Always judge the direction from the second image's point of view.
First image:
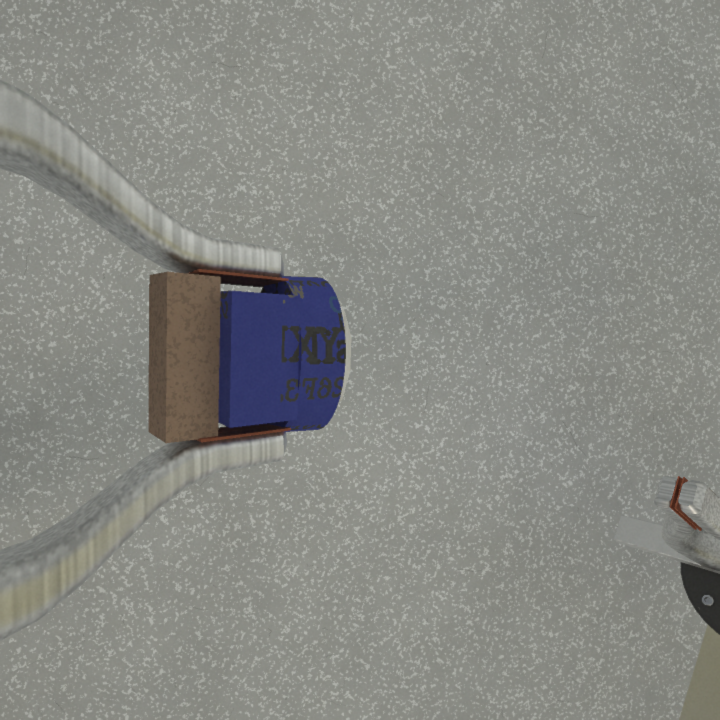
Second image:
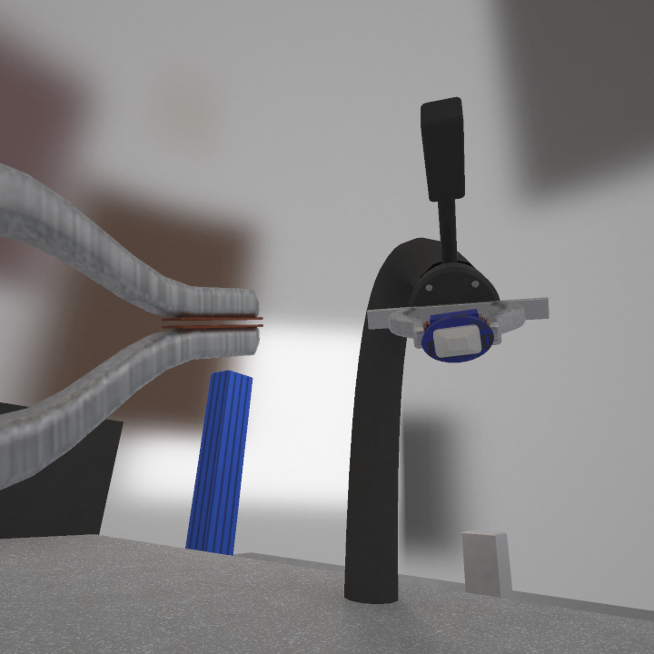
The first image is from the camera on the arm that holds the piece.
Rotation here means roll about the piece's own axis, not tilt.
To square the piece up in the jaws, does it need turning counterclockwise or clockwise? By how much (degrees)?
clockwise, 5°

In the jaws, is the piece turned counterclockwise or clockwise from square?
counterclockwise
